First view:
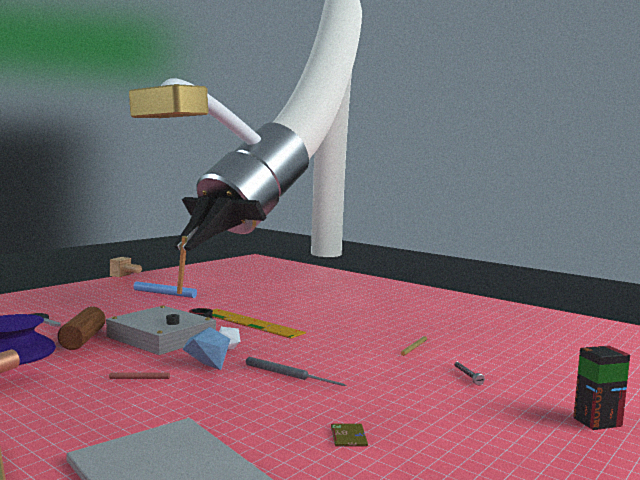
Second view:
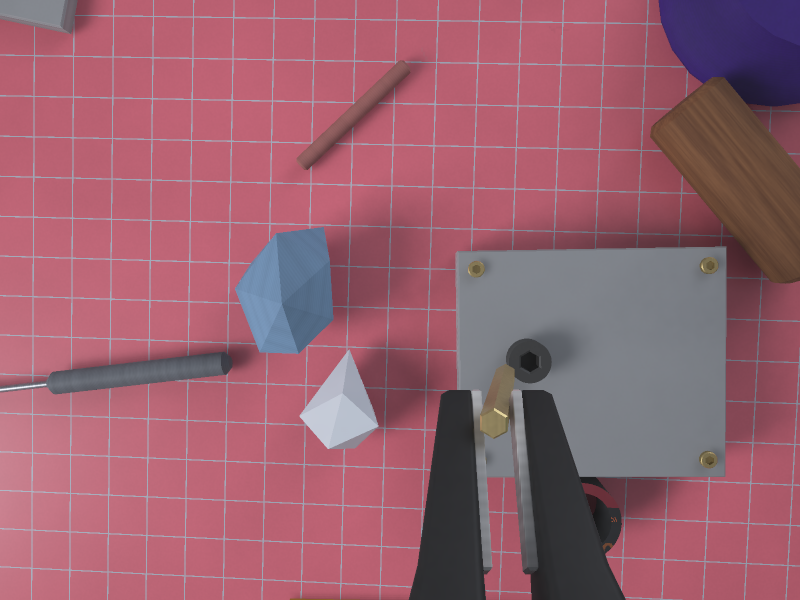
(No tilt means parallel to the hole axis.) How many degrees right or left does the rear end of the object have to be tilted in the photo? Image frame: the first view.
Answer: 5° left.
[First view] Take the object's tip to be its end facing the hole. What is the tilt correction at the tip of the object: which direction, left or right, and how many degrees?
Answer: Right, 5°
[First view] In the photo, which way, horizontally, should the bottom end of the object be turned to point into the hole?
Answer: Right
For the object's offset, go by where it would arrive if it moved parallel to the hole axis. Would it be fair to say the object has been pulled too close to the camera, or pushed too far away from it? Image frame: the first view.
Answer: pulled
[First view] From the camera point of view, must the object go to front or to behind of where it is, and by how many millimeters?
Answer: To behind, 7.6 mm
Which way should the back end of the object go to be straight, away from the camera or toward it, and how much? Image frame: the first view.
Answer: Away from the camera, 7 degrees.
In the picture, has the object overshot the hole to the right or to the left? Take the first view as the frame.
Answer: It has overshot to the right.
